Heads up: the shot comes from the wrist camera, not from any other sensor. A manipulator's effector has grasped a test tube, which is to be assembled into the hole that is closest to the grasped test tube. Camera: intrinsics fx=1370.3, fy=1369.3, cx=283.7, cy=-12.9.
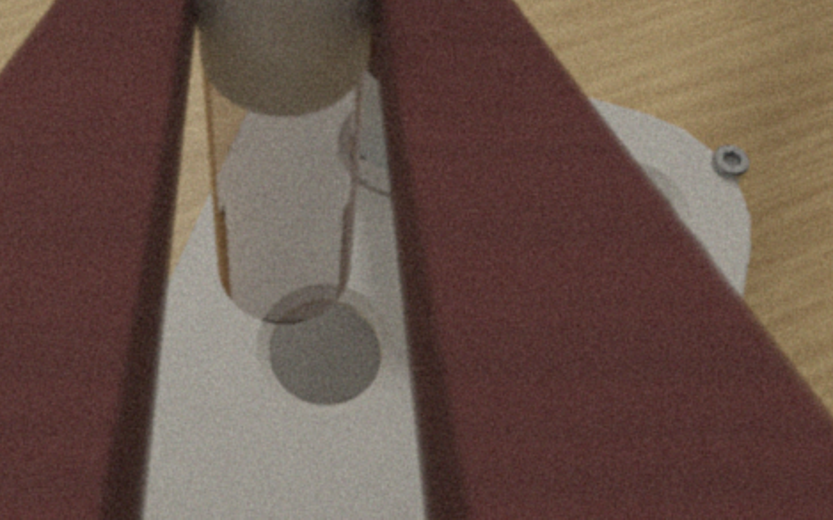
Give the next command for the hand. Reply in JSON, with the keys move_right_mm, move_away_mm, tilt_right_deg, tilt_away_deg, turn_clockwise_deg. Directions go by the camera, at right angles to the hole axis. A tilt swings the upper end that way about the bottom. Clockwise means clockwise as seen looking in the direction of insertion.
{"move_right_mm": 5.7, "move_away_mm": 8.5, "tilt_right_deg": 0, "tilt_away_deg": 0, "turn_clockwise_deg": 0}
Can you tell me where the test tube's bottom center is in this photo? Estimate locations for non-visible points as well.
[284, 265]
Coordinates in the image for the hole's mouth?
[325, 346]
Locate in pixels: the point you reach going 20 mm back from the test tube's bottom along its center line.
[284, 177]
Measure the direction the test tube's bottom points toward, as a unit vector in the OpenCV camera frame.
[0.00, 0.63, 0.77]
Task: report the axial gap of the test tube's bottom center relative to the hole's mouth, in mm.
41 mm
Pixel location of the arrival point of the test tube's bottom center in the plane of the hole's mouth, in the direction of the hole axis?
[284, 401]
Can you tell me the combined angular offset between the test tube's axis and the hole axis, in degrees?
0.0°
